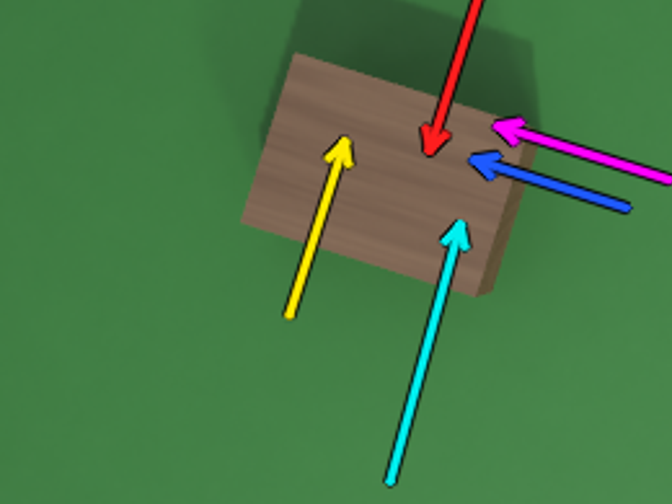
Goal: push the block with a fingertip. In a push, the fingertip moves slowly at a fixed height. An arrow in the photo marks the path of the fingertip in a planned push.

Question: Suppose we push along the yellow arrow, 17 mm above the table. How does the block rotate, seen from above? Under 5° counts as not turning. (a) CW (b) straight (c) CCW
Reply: a
